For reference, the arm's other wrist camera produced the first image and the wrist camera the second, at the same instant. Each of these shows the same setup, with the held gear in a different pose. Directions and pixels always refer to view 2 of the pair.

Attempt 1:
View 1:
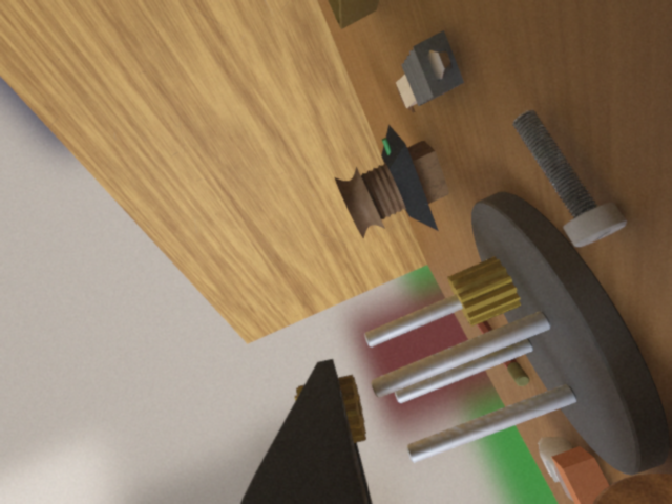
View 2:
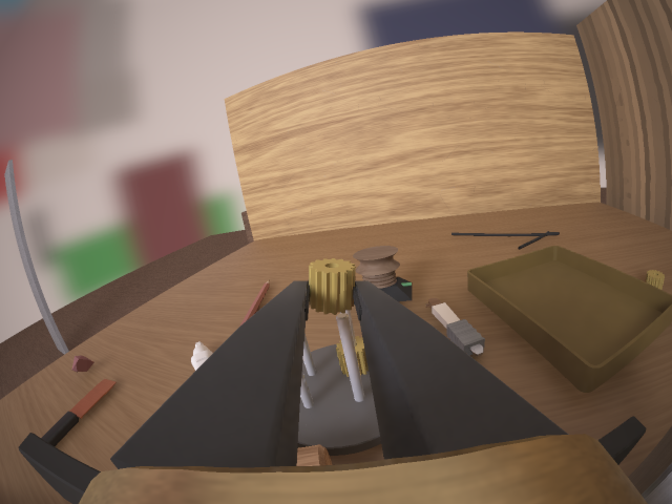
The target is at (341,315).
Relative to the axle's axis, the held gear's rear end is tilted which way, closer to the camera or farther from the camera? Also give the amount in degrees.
Closer, 1 degree
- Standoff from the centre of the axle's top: 7.1 mm

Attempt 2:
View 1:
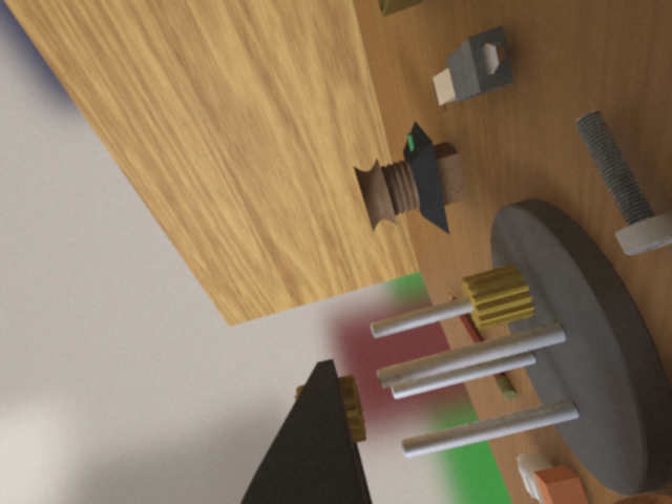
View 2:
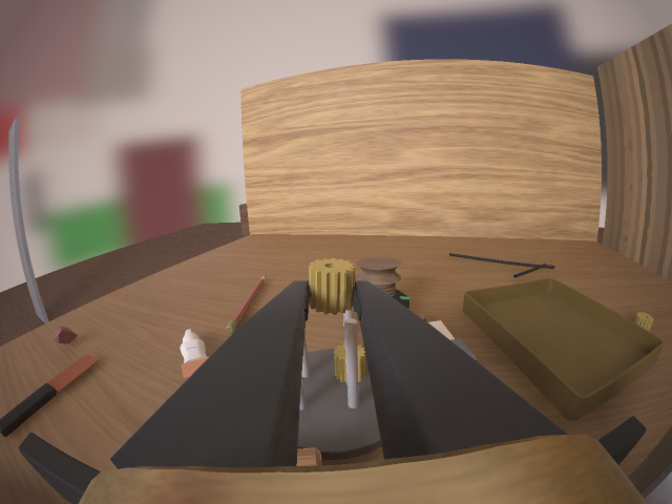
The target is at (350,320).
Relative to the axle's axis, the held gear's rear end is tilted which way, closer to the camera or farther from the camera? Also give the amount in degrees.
Closer, 1 degree
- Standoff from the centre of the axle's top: 9.2 mm

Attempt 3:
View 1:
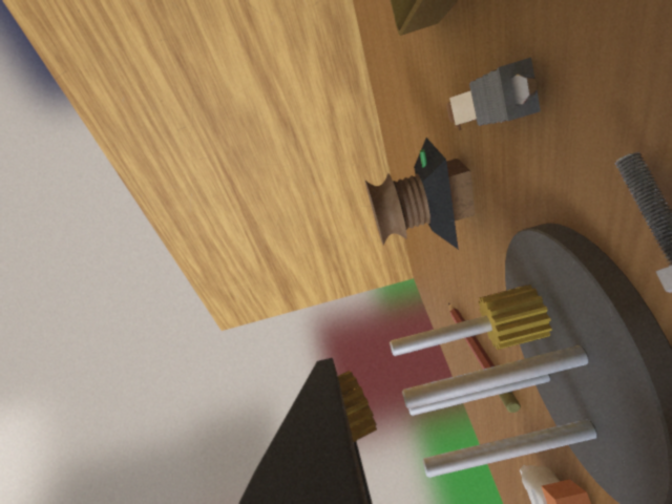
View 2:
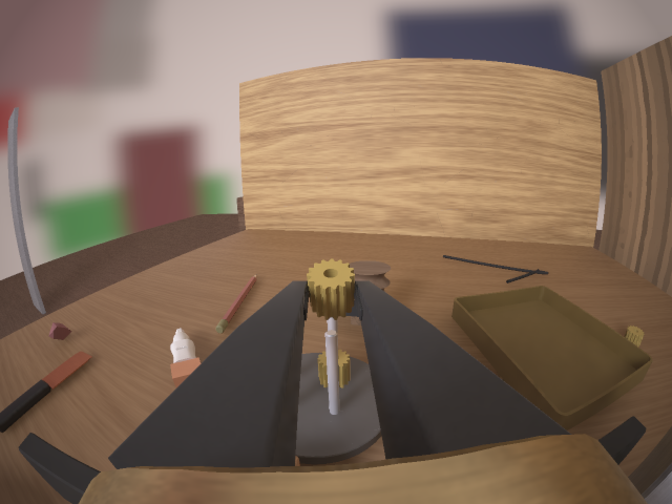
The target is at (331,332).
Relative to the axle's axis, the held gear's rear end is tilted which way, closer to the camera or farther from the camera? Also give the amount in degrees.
Closer, 18 degrees
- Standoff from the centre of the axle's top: 13.6 mm

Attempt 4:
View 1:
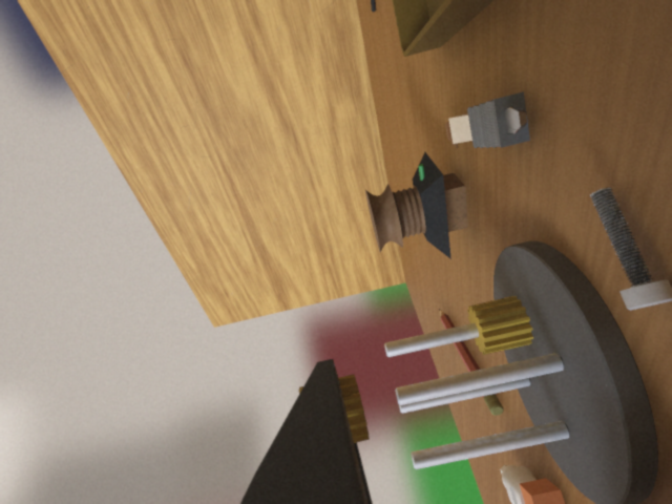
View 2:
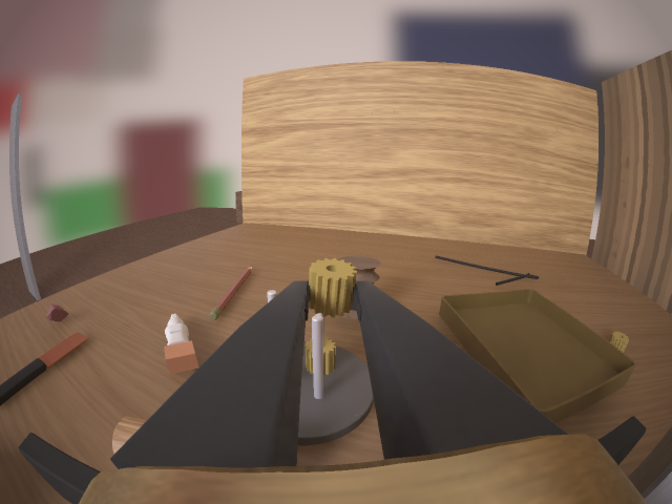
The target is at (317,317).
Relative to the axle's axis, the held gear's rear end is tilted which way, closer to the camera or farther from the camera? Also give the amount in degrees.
Closer, 7 degrees
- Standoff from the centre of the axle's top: 12.2 mm

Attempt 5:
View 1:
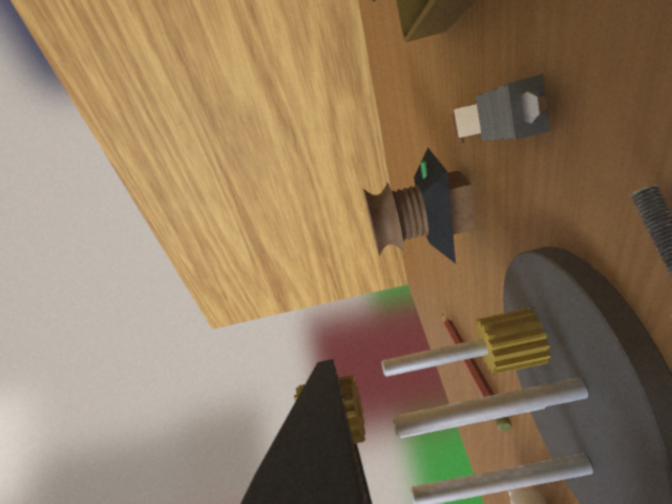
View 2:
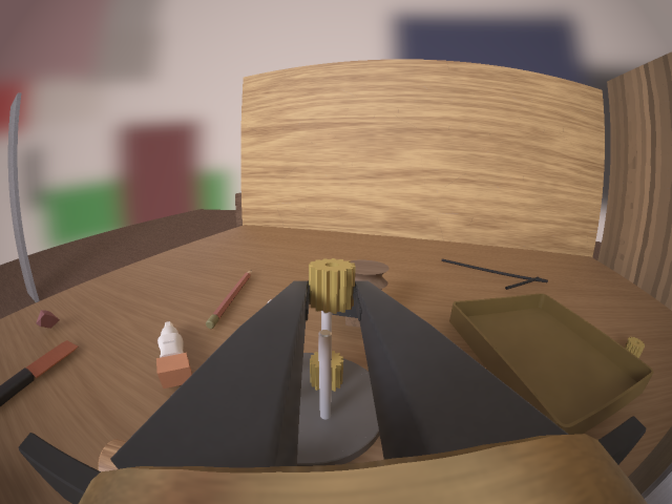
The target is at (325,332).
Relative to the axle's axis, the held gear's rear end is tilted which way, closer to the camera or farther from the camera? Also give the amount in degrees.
Farther, 2 degrees
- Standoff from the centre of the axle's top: 10.2 mm

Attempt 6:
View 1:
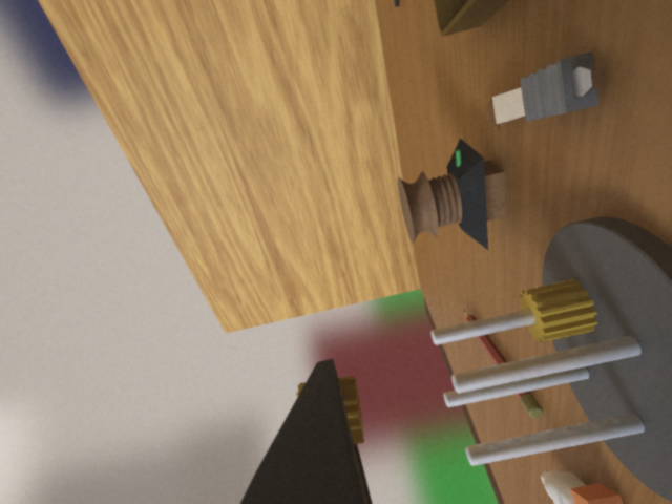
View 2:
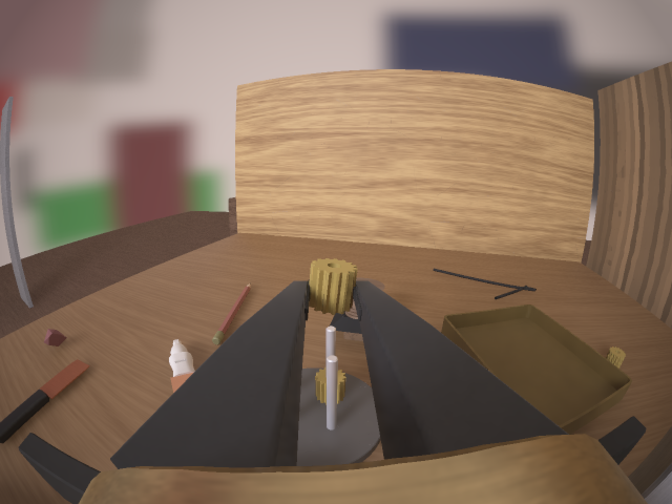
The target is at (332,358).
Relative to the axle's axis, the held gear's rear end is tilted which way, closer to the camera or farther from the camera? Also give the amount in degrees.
0 degrees
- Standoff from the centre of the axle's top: 32.0 mm
